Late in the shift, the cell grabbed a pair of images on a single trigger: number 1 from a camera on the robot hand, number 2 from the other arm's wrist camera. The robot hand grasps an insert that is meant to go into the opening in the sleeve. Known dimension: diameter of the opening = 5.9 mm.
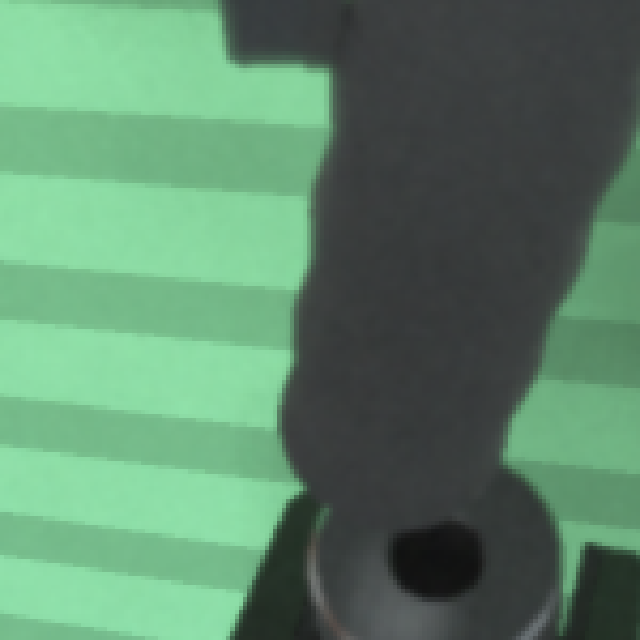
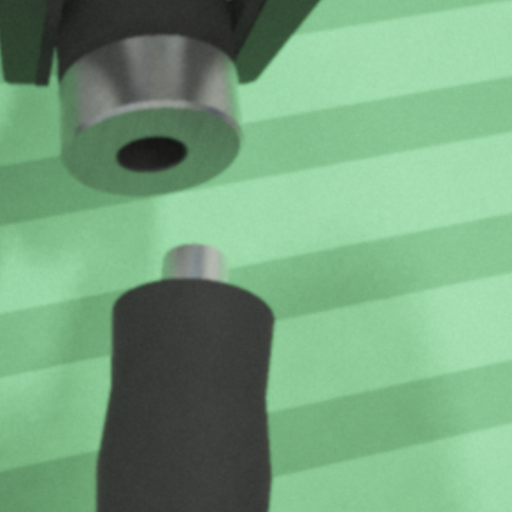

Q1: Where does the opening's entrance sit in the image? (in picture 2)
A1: (151, 155)
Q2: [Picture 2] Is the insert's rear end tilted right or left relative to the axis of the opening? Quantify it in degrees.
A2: Left, 7 degrees
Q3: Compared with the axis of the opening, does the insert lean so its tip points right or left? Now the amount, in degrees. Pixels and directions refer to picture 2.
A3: Right, 7 degrees
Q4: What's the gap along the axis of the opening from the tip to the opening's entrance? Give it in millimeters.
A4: 9 mm
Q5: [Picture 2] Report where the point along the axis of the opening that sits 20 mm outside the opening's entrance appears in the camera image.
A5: (169, 368)
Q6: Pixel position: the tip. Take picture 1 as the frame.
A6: (384, 453)
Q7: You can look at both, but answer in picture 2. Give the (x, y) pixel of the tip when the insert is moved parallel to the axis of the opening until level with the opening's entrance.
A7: (186, 165)
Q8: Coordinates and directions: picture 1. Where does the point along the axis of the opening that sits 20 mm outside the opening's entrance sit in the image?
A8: (429, 406)
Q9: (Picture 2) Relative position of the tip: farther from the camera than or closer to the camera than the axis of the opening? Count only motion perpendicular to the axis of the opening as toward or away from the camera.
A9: Farther
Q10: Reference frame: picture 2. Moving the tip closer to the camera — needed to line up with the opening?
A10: Yes
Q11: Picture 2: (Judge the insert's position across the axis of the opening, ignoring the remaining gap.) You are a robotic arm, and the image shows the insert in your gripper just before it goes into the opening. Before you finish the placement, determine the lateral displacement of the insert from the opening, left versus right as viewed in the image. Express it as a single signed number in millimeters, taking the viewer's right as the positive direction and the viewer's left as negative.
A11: +3 mm
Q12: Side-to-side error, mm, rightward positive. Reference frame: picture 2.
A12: 3 mm
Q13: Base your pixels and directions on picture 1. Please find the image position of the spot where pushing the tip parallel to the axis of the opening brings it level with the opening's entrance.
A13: (389, 521)
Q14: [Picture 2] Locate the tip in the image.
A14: (195, 260)
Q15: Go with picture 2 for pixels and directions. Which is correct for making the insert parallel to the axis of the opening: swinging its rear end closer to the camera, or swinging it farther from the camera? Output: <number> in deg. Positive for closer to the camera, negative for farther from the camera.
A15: -8
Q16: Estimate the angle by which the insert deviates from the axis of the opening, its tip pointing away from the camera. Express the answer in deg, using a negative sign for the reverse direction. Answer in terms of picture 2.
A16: 8
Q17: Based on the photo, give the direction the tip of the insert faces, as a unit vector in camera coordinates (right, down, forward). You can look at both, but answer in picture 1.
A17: [-0.01, 0.26, 0.97]
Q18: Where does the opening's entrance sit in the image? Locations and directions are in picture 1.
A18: (436, 556)
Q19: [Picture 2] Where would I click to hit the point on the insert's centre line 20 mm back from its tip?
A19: (182, 477)
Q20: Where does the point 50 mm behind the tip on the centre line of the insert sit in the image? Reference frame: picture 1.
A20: (495, 56)
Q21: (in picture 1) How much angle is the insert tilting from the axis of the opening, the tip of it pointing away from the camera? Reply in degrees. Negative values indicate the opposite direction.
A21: 8
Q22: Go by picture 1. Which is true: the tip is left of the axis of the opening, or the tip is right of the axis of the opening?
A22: Left
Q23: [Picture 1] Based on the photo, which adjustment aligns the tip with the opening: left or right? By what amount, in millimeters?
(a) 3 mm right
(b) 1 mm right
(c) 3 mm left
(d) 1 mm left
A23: a
